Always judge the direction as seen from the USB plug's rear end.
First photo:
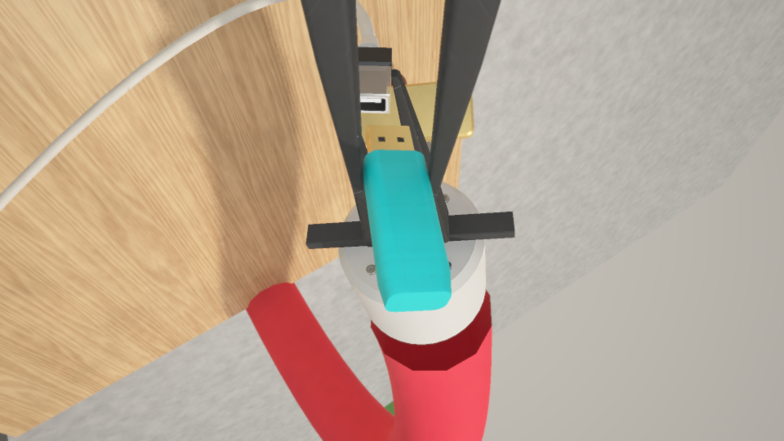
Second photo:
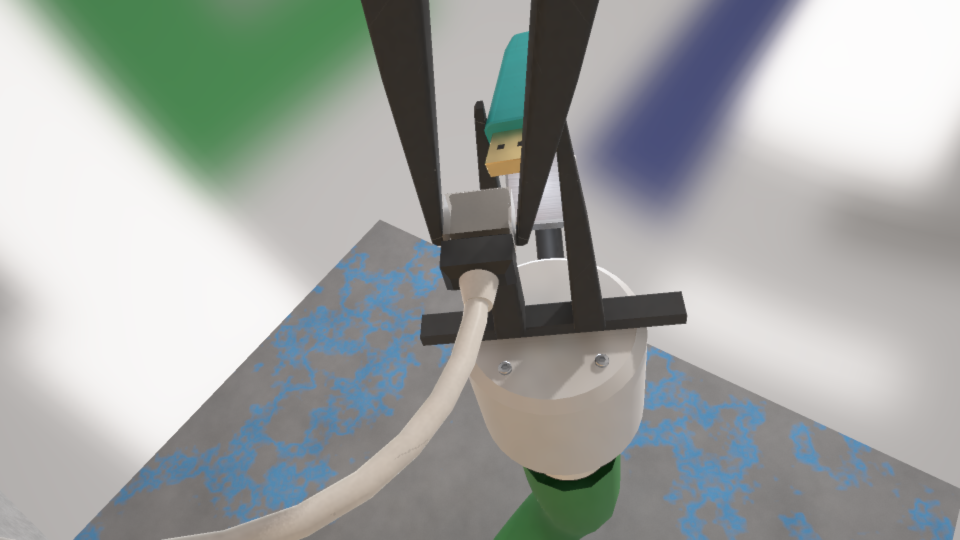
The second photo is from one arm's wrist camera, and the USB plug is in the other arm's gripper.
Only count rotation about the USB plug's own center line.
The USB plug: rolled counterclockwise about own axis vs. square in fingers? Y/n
No
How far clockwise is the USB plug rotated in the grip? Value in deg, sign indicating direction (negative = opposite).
9.8
